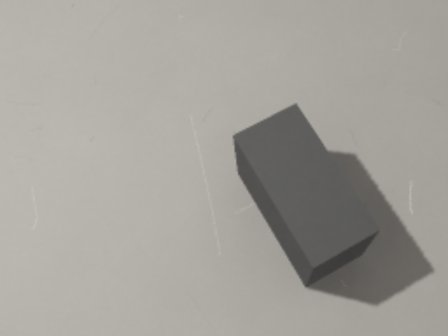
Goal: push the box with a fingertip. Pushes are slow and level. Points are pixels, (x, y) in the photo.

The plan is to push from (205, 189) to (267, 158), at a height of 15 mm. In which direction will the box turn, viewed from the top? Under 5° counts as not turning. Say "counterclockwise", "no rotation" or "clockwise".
clockwise
